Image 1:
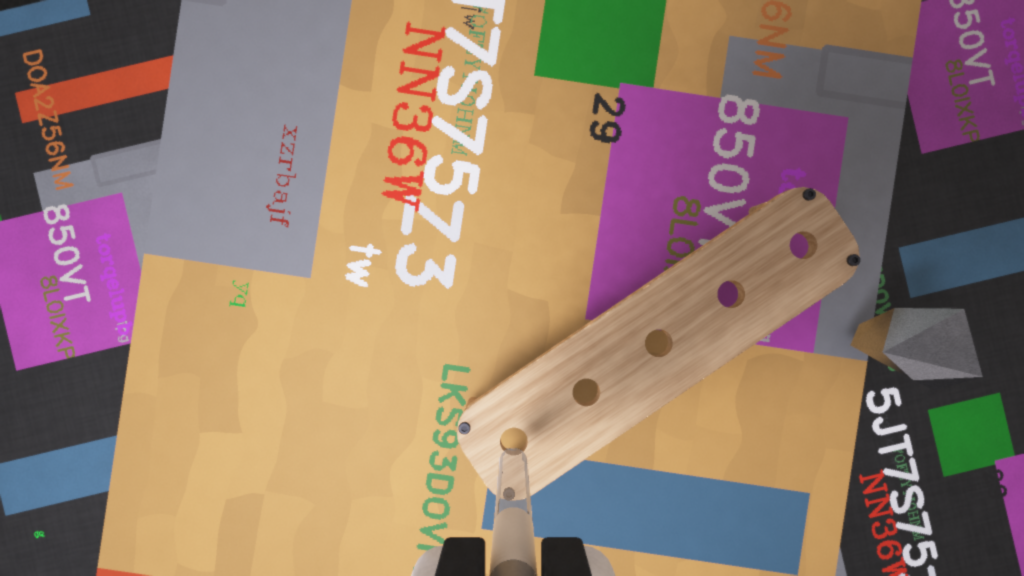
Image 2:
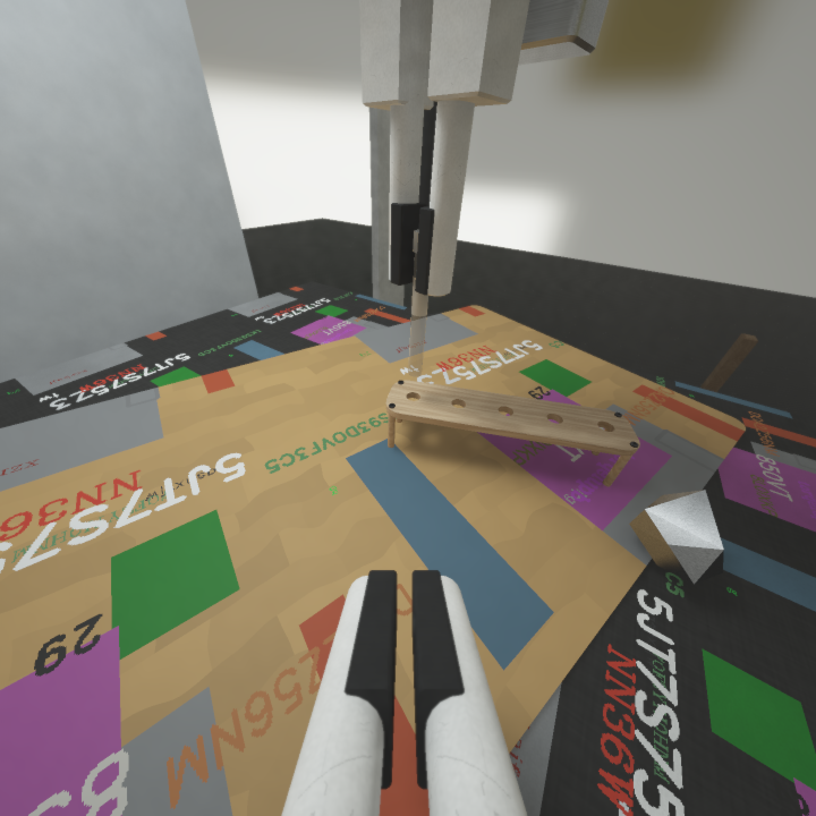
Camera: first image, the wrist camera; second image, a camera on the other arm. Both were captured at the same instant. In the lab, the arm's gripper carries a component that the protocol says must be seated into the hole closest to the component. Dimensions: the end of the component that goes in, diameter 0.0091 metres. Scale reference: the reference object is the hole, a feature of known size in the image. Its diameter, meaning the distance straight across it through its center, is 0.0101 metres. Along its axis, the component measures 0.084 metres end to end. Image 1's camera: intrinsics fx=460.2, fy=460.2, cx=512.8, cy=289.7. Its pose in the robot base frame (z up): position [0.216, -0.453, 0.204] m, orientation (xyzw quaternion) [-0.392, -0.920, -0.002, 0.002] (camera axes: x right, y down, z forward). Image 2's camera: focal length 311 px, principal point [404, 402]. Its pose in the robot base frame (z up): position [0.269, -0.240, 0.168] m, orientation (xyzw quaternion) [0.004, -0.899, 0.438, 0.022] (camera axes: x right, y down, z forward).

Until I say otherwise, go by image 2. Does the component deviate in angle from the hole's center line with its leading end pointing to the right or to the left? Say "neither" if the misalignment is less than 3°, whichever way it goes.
neither

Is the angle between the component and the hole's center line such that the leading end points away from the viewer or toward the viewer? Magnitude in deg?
0°
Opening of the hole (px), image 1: [513, 441]
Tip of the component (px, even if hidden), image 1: [513, 460]
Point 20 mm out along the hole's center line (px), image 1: [514, 462]
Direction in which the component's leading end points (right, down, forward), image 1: [0.00, 0.00, 1.00]
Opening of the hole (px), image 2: [413, 396]
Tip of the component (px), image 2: [414, 373]
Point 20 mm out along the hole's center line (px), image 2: [415, 372]
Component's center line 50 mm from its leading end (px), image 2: [420, 298]
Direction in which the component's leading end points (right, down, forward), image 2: [-0.04, 0.79, 0.61]
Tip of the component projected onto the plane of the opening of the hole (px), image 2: [413, 396]
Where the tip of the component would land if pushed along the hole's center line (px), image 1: [513, 441]
